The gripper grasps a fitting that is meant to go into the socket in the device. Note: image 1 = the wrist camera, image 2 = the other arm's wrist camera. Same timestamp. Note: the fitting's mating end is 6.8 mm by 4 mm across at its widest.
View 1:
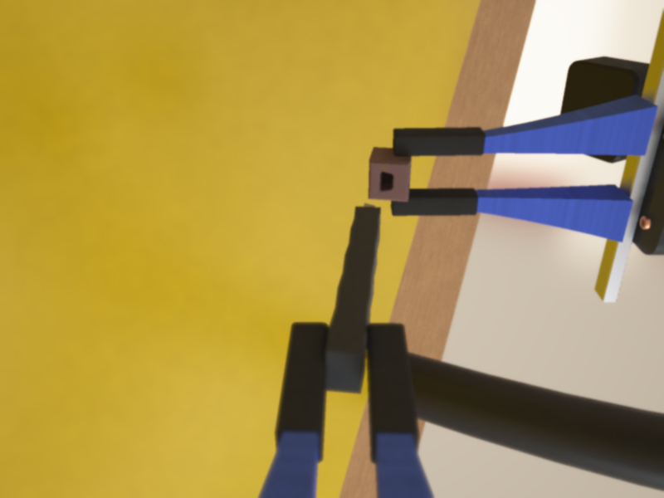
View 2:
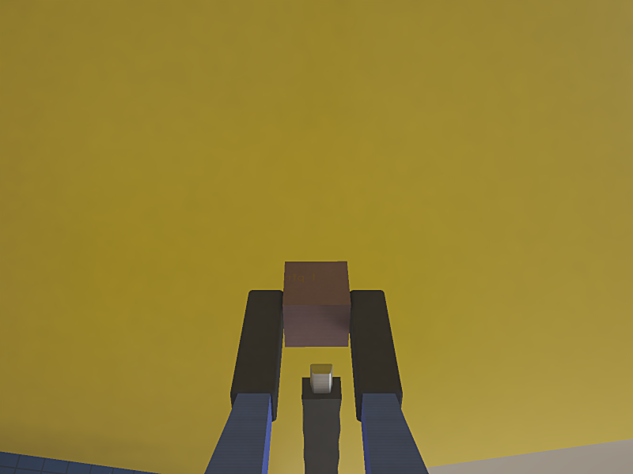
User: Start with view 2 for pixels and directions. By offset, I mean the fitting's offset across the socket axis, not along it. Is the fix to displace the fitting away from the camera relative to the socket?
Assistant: No
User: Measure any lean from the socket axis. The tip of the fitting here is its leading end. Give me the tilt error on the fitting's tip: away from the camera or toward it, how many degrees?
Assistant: Away from the camera, 2.6°
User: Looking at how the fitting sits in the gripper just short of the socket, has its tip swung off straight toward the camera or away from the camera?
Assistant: Its tip has swung 2.6° away from the camera.
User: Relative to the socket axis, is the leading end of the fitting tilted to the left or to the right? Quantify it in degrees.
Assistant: Left, 0.4°
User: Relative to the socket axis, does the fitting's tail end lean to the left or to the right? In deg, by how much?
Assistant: Right, 0.4°
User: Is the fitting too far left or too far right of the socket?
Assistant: right
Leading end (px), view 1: (369, 212)
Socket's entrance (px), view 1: (386, 181)
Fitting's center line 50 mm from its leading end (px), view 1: (356, 293)
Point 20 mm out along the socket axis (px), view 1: (381, 203)
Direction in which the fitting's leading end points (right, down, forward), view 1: [0.13, -0.48, 0.87]
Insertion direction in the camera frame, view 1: [0.17, -0.48, 0.86]
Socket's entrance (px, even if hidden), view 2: (316, 324)
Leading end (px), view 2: (321, 368)
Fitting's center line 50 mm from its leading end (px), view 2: (321, 461)
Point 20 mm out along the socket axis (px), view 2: (315, 370)
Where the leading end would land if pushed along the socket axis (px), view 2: (322, 313)
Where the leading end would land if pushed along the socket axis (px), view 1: (376, 185)
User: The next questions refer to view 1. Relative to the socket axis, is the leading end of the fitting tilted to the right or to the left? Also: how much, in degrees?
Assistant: Left, 2.6°
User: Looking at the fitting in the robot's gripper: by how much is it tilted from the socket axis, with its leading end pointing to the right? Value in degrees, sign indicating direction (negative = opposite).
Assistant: -2.6
